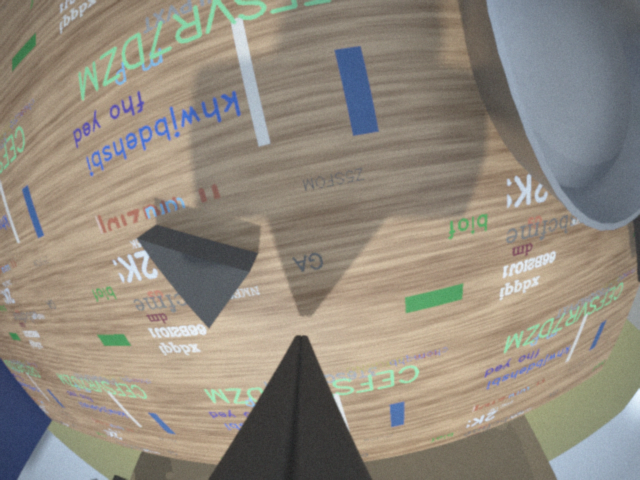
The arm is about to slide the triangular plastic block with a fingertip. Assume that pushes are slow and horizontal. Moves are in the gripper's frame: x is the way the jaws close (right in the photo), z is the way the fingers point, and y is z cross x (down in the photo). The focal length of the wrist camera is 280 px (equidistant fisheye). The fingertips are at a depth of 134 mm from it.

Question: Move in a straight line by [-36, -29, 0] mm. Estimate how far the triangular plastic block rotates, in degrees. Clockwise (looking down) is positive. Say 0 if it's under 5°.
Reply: 0

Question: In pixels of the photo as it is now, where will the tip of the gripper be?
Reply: [222, 289]

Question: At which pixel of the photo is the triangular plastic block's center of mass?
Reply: [202, 272]

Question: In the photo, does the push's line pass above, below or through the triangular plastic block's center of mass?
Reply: Through it
